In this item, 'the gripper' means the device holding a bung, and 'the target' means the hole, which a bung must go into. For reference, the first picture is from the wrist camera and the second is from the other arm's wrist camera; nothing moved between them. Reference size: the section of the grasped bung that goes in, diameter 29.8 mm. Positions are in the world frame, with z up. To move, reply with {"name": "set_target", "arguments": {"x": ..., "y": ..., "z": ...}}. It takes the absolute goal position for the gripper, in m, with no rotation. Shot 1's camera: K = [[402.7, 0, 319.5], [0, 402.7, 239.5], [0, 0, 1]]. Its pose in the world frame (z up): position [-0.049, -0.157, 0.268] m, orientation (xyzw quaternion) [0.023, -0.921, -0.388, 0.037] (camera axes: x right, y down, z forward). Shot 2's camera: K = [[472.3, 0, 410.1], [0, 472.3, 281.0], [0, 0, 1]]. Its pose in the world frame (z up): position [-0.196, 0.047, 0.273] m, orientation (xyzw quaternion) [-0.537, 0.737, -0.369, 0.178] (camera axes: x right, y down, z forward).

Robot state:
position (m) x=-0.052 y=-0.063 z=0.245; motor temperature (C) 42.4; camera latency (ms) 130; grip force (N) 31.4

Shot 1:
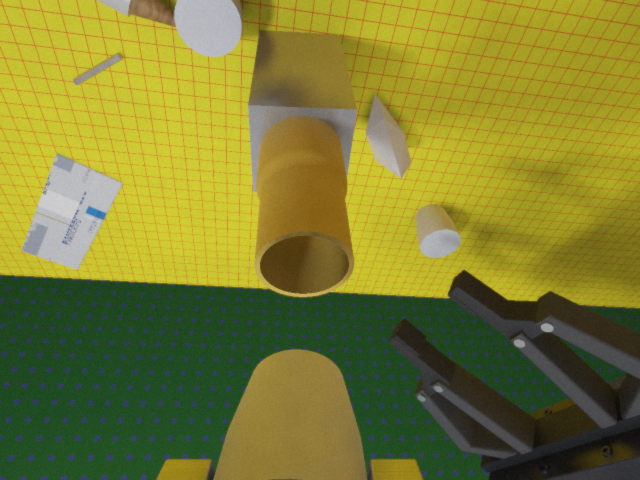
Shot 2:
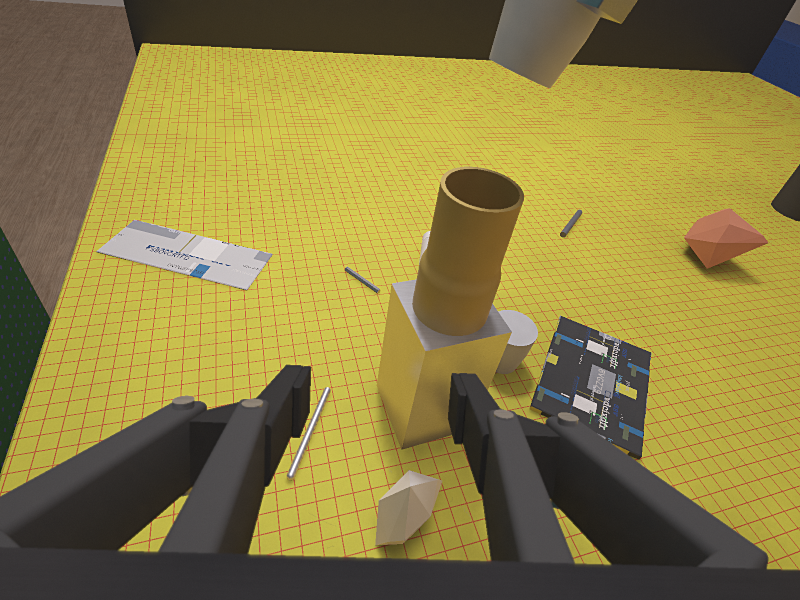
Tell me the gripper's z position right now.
0.245
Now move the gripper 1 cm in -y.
{"name": "set_target", "arguments": {"x": -0.052, "y": -0.073, "z": 0.245}}
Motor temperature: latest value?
42.4 C
